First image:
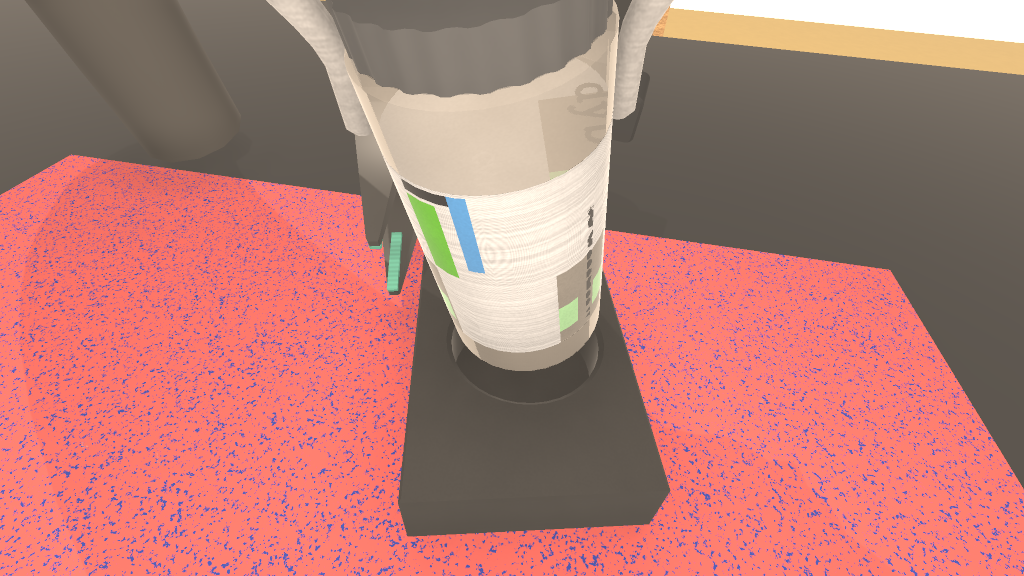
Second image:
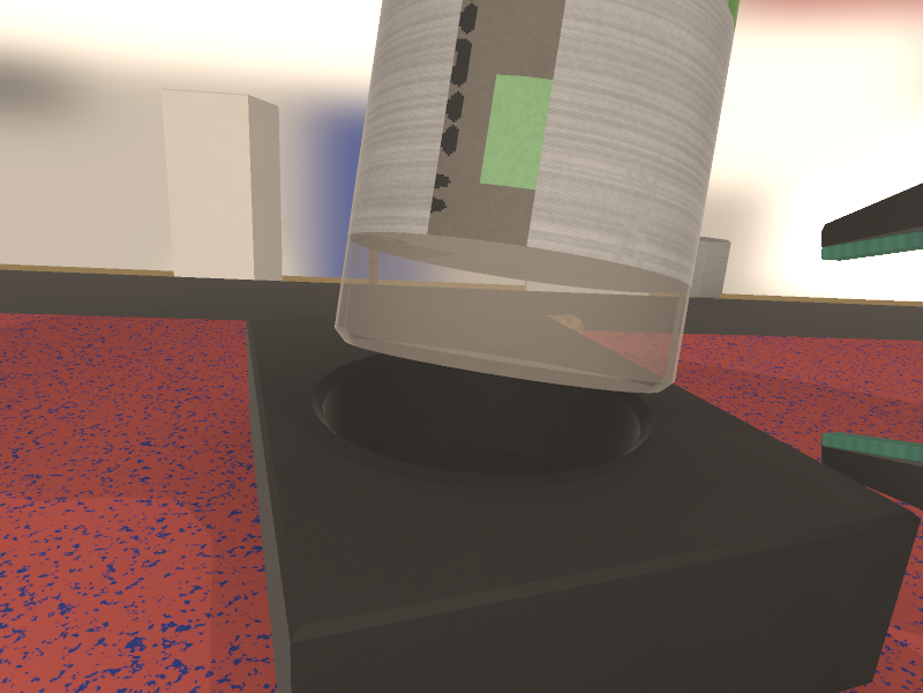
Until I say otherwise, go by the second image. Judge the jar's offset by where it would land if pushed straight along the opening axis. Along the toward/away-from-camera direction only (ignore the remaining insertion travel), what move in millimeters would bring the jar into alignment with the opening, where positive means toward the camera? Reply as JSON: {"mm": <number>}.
{"mm": -8}
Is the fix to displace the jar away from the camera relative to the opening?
Yes
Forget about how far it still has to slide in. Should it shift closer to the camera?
No
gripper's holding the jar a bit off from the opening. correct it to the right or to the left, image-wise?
to the left
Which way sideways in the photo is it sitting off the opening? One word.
right
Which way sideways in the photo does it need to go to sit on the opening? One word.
left
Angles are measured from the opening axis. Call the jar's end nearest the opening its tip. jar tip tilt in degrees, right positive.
-5
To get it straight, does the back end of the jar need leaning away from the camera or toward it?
Toward the camera
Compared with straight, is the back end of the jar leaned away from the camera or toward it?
Away from the camera
